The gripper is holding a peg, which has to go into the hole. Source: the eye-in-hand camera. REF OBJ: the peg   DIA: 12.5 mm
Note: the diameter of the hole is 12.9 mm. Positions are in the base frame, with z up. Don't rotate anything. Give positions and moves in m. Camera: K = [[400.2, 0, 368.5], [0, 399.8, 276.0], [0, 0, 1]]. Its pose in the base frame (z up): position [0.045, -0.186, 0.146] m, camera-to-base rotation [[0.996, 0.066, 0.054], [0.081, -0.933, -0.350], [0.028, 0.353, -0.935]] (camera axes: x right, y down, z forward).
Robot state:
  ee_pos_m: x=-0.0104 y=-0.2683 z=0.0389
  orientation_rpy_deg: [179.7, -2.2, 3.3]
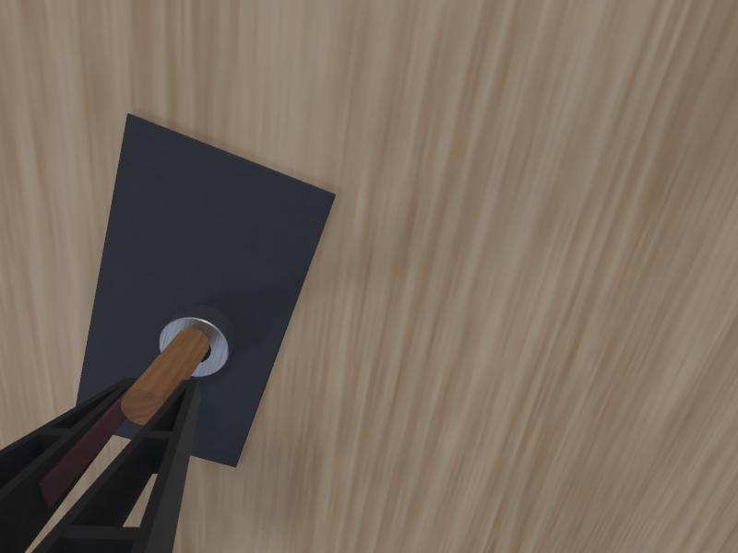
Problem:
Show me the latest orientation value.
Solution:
[179.7, -2.2, 3.3]
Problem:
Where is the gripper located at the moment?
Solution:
x=-0.0104 y=-0.2683 z=0.0389
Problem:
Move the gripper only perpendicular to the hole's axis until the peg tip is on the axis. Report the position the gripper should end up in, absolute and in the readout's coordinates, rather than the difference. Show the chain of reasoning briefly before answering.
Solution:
Now at x=-0.0104 y=-0.2683 z=0.0389
Move by x=0.0002 y=-0.0023 z=0.0000
x: -0.0104 + 0.0002 = -0.0102
y: -0.2683 - 0.0023 = -0.2706
z: 0.0389 + 0.0000 = 0.0389
=> x=-0.0102 y=-0.2706 z=0.0389
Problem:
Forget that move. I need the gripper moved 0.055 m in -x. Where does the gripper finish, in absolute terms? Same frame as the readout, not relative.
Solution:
x=-0.0654 y=-0.2683 z=0.0389
